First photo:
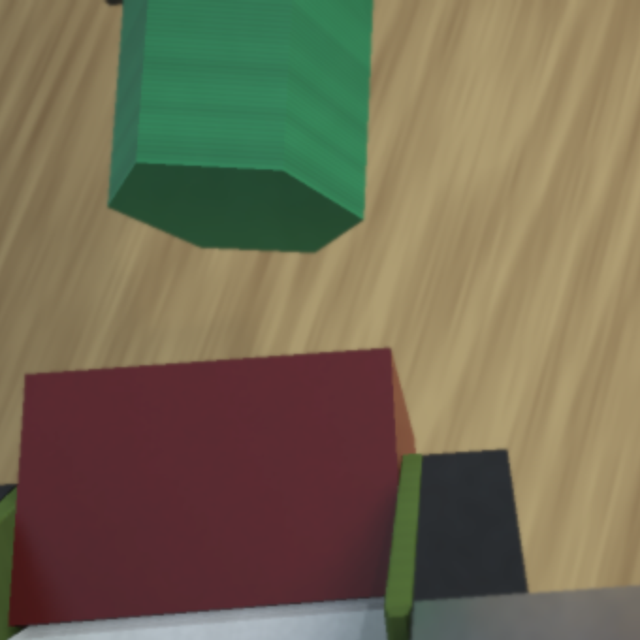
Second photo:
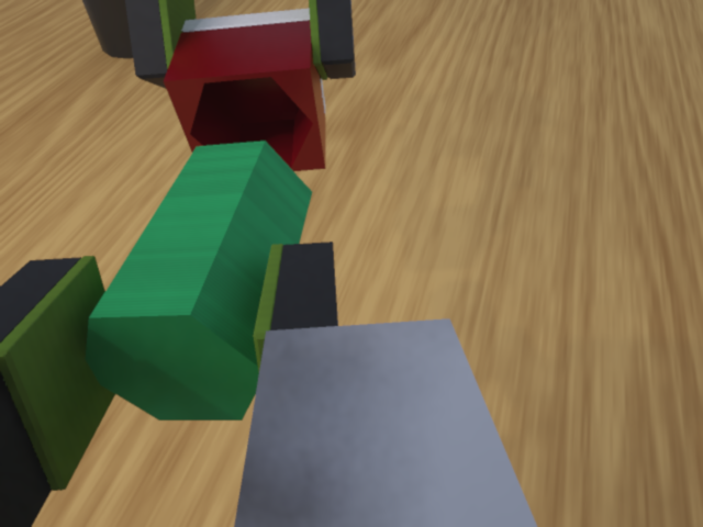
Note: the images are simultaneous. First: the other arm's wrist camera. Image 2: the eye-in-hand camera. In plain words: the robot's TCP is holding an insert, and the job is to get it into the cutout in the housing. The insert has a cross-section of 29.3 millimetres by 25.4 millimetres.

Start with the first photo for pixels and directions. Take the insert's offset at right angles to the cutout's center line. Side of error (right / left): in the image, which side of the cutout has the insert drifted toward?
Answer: Left
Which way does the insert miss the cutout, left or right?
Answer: left
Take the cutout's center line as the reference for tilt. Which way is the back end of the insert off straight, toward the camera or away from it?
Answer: Toward the camera, by 11°.
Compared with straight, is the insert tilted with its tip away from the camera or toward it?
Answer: It's tilted with its tip away from the camera.
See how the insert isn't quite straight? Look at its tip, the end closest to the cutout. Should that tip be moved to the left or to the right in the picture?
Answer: Right
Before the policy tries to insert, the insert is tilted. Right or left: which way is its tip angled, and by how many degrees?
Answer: Left, 3 degrees
